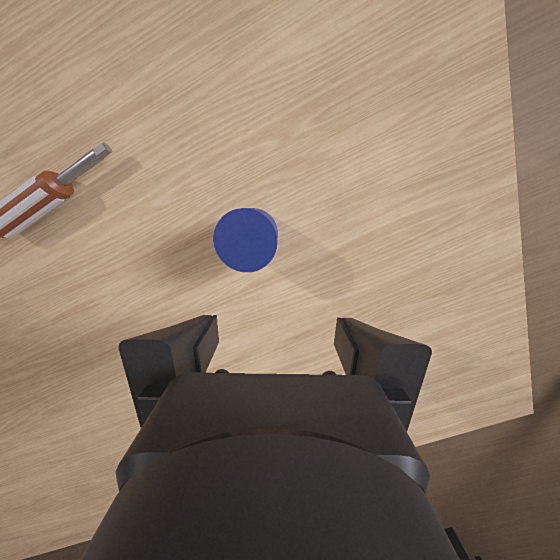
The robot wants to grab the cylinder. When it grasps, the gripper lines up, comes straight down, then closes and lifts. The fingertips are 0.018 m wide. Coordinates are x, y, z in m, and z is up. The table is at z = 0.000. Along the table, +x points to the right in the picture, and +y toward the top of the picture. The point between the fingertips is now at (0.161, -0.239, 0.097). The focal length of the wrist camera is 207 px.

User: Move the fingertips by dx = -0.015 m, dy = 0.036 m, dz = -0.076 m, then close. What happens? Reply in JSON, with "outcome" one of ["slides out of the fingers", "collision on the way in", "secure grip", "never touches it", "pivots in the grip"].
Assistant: {"outcome": "secure grip"}
